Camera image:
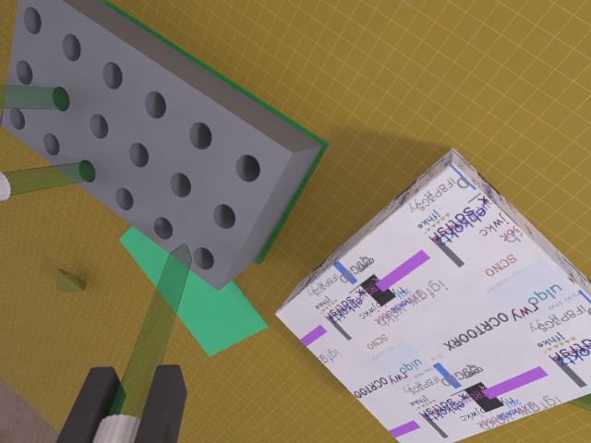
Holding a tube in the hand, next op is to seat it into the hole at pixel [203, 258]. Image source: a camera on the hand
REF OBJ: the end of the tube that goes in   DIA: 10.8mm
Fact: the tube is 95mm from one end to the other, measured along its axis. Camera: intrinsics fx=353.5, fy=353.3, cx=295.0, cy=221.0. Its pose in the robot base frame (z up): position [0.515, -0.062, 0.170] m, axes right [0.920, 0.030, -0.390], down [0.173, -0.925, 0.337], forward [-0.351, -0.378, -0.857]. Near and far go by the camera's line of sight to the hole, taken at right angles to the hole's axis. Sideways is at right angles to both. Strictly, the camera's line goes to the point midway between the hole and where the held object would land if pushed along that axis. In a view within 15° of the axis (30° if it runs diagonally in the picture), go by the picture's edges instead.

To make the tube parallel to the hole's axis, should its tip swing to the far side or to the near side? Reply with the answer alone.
near side

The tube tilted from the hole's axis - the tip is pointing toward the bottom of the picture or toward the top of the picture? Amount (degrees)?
27° up

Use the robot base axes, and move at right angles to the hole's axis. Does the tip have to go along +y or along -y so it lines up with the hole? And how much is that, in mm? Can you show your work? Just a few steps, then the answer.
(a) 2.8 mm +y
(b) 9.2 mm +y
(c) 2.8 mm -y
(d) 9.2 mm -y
Move toward the bottom of the picture ≈ 10.6 mm, along [0.58, -0.81, 0.04]
Move to the far side ≈ 1.1 mm, along [-0.81, -0.58, 0.08]
y: 10.6 × -0.81 + 1.1 × -0.58 = -9.2 mm
=> d

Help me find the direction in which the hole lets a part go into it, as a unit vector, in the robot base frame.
[-0.04, -0.08, -1.00]

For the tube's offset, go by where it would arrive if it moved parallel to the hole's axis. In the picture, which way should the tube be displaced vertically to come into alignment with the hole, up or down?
Down

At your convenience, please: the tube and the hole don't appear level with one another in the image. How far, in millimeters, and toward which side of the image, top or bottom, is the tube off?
Toward the top, 10.6 mm

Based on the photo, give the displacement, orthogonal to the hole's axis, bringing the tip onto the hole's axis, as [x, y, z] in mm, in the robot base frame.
[5.3, -9.2, 0.5]
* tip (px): (184, 245)
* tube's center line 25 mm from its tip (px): (172, 281)
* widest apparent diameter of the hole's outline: 24 px
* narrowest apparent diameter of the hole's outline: 19 px
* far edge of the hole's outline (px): (195, 263)
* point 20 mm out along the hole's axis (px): (178, 274)
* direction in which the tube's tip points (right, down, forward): [-0.05, -0.57, 0.82]
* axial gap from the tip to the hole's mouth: 8.4 mm
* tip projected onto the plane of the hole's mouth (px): (194, 240)
